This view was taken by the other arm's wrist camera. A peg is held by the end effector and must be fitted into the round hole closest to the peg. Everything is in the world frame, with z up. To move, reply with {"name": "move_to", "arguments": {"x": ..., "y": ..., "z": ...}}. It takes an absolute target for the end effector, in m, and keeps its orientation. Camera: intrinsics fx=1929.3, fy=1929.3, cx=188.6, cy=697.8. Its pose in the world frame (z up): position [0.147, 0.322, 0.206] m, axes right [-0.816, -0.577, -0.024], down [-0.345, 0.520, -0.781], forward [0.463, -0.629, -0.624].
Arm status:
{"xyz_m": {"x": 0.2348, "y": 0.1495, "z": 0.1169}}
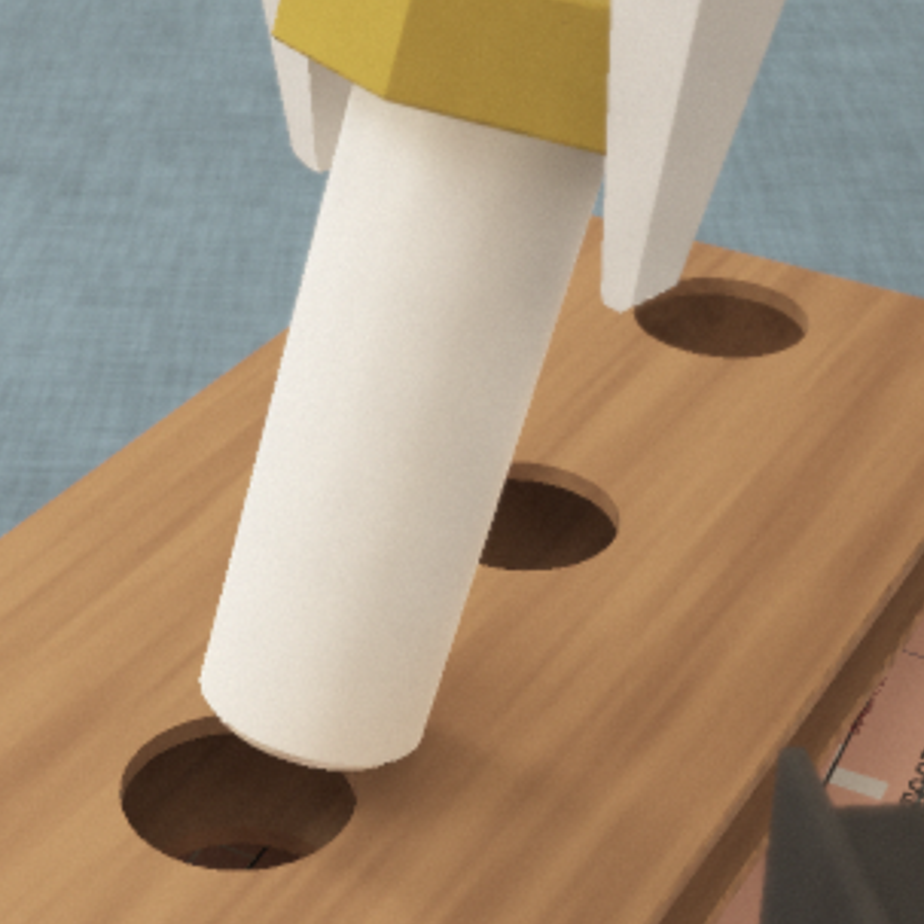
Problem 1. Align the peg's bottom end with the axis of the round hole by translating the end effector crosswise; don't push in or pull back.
{"name": "move_to", "arguments": {"x": 0.2378, "y": 0.1600, "z": 0.1169}}

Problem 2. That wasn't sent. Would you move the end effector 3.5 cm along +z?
{"name": "move_to", "arguments": {"x": 0.2348, "y": 0.1495, "z": 0.1519}}
